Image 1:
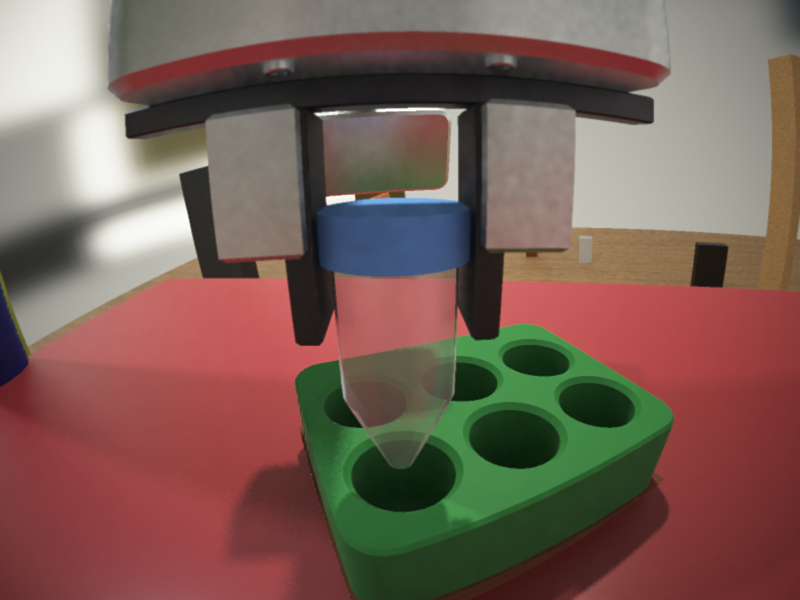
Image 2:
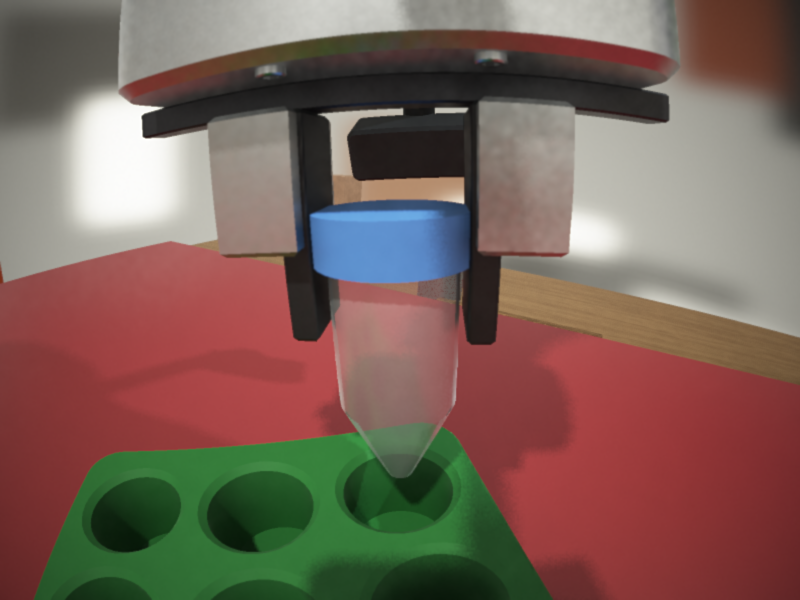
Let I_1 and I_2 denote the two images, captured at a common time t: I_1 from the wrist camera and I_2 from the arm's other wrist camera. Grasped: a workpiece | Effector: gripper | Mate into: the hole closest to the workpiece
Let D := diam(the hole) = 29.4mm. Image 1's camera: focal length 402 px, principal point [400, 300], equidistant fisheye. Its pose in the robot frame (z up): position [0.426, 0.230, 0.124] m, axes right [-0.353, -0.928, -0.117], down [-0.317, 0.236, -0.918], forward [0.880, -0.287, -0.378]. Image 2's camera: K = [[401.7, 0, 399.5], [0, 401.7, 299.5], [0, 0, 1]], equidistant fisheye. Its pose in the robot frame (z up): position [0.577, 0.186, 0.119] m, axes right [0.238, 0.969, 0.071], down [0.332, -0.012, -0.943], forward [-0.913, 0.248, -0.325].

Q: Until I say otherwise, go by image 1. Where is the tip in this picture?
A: [400, 460]
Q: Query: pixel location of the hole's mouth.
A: [403, 467]
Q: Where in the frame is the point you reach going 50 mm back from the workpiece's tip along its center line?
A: [395, 281]
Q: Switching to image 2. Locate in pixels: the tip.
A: [400, 469]
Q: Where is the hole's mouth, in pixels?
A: [397, 484]
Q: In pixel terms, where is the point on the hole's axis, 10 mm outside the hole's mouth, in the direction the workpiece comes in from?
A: [396, 457]
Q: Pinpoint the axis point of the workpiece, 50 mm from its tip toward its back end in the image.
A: [394, 286]
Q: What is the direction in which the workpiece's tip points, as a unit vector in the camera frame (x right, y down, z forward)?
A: [0.02, 0.94, 0.35]
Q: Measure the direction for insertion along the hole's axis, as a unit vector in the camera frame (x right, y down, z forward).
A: [0.02, 0.94, 0.35]
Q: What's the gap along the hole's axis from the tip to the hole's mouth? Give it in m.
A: 0.004 m
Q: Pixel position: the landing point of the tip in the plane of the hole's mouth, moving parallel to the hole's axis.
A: [400, 480]
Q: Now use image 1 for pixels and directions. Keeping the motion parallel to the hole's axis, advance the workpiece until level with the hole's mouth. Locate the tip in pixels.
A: [401, 471]
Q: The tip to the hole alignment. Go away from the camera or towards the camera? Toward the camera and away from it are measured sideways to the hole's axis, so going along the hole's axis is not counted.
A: away
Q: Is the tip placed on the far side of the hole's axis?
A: no
